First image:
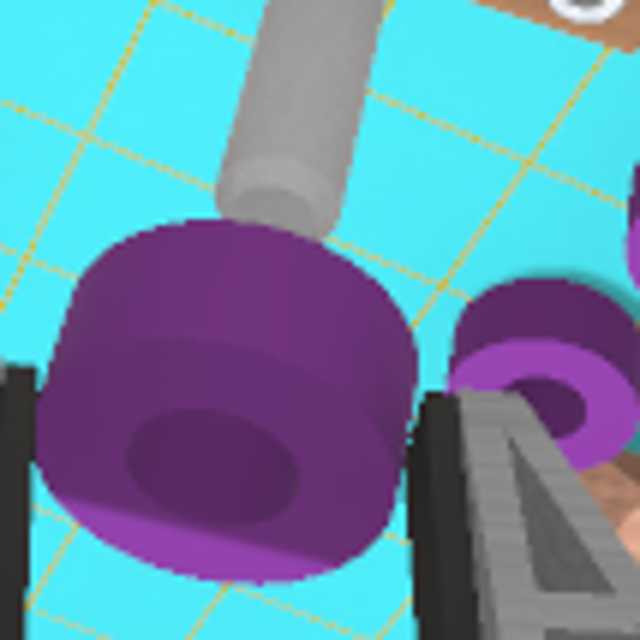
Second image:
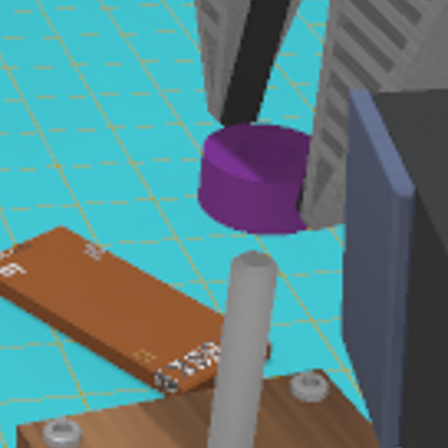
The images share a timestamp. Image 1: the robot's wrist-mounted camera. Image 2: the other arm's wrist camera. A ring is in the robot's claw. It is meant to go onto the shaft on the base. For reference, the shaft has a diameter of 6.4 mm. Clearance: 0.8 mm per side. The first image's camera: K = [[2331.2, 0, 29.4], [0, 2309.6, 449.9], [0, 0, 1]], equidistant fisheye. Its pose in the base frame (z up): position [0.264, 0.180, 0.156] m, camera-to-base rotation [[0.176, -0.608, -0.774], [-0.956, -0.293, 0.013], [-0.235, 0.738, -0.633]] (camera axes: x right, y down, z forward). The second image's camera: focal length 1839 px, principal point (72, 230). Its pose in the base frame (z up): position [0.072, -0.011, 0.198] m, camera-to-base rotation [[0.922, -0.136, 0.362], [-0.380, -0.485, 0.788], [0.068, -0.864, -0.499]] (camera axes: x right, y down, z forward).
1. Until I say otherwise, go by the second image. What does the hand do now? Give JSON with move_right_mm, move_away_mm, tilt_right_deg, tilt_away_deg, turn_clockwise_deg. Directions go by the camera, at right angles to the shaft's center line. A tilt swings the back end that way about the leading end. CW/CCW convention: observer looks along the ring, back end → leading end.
{"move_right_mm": 0.3, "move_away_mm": 0.3, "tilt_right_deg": 0, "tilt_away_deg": 0, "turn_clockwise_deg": 0}
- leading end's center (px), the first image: (243, 345)
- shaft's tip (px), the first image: (273, 218)
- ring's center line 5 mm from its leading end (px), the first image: (223, 422)
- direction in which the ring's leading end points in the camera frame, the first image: [0.24, -0.74, 0.63]
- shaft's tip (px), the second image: (255, 258)
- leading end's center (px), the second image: (260, 204)
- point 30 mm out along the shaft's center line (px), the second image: (283, 56)
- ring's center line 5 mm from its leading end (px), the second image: (264, 171)
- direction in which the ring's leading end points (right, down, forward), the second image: [-0.06, 0.86, 0.50]
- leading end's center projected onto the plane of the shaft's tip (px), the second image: (253, 259)
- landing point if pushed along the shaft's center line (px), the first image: (272, 225)
